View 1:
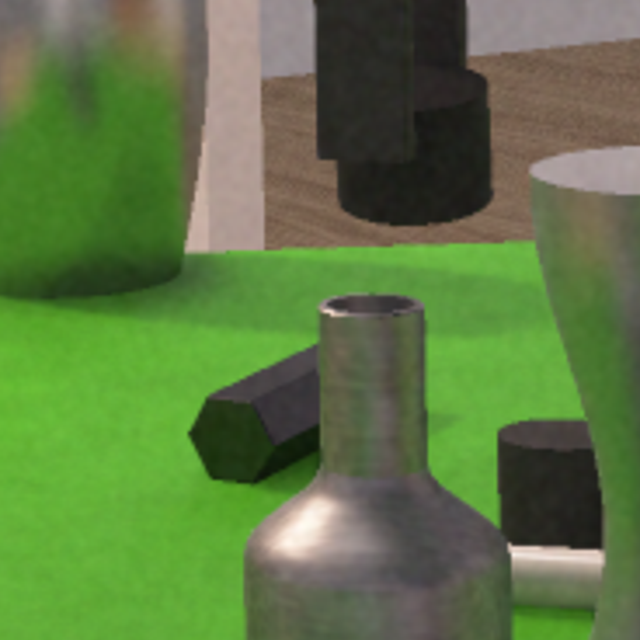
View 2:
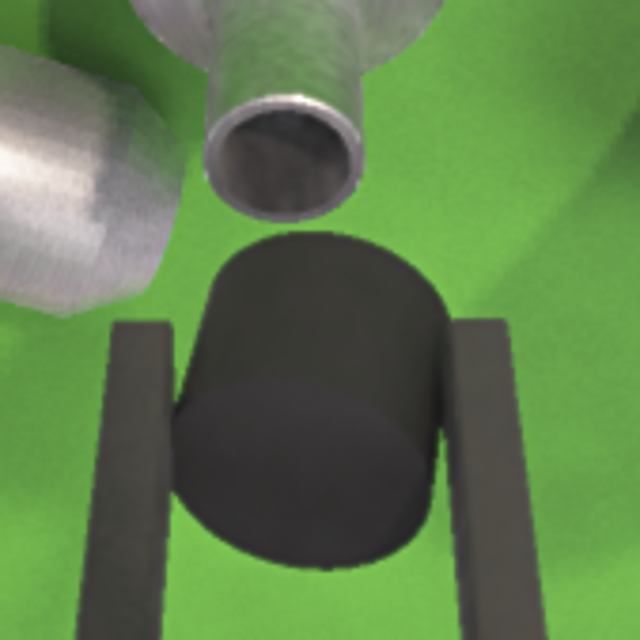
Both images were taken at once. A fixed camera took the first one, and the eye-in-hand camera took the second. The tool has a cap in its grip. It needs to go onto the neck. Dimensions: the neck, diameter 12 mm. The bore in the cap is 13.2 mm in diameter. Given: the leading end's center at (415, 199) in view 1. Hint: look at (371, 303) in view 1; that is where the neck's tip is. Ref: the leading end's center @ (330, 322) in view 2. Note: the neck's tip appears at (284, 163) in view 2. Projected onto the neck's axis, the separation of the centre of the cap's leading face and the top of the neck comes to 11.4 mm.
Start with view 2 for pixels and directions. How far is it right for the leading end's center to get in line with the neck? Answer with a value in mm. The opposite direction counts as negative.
-3.3
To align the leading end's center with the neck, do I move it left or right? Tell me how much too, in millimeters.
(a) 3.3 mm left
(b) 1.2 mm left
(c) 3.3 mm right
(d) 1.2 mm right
a
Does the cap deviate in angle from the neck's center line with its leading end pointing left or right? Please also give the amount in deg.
Right, 10°
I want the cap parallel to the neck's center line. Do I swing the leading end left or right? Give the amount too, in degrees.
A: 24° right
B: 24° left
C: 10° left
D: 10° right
C
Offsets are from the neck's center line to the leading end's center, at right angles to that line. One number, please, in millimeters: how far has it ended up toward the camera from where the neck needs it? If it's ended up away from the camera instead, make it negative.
-4.4 mm
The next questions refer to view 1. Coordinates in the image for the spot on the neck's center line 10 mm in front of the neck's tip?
(369, 215)
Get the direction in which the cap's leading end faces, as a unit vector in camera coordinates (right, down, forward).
[0.08, 0.96, 0.26]
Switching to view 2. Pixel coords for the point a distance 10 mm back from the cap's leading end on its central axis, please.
(305, 436)
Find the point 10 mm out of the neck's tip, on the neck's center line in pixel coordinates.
(282, 259)
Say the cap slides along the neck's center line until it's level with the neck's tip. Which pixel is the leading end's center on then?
(328, 209)
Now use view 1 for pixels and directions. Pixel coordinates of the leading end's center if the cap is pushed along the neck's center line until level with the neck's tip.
(417, 300)
